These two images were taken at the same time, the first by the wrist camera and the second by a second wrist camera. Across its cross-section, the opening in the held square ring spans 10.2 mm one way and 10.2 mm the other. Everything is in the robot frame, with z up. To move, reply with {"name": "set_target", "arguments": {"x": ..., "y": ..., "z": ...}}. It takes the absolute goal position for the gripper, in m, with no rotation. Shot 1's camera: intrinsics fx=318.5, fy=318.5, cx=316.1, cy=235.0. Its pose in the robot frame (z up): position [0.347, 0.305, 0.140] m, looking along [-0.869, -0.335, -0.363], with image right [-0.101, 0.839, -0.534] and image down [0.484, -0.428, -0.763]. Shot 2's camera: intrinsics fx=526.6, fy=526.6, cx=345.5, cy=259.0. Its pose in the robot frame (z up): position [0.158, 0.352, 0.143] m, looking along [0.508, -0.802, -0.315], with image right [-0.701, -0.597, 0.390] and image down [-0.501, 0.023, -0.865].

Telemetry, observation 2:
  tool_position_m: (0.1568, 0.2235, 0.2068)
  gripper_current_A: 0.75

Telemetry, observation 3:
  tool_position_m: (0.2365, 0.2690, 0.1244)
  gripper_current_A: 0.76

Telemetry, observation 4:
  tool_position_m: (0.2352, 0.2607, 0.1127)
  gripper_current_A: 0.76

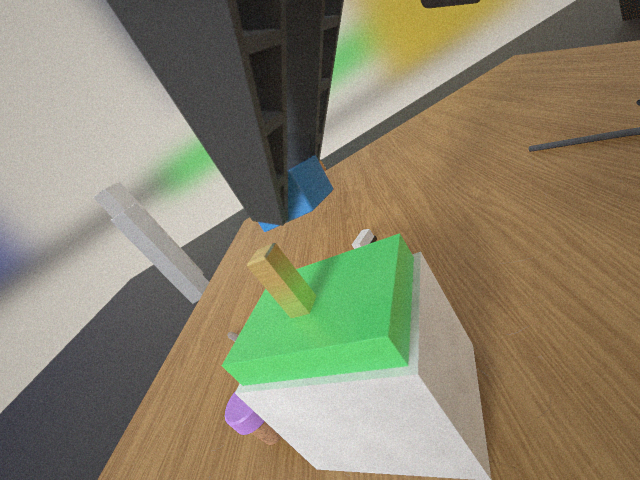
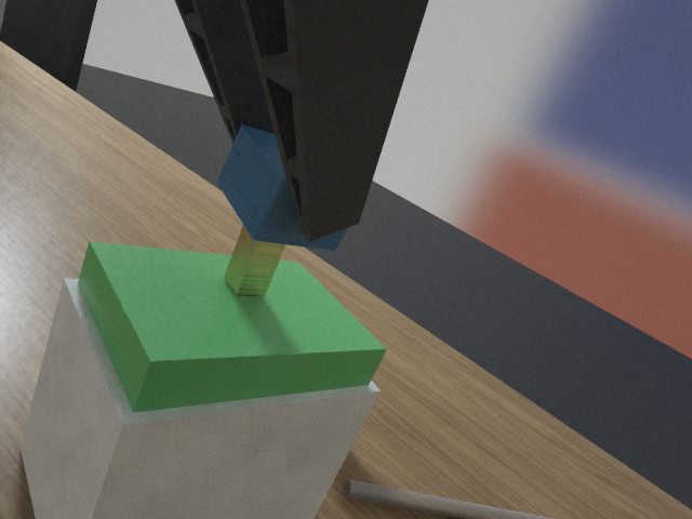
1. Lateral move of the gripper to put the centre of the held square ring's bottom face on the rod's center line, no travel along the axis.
{"name": "set_target", "arguments": {"x": 0.2509, "y": 0.2448, "z": 0.1127}}
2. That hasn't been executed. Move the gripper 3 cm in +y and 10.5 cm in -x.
{"name": "set_target", "arguments": {"x": 0.1302, "y": 0.2907, "z": 0.1127}}
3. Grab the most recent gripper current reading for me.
0.76 A
